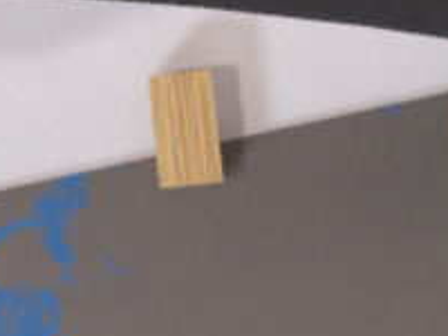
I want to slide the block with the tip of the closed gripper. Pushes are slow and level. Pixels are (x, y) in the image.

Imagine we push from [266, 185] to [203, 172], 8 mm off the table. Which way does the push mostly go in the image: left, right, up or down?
left

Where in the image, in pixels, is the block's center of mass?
[184, 129]

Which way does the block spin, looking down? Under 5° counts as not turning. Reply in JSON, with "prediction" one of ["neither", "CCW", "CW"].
{"prediction": "CW"}
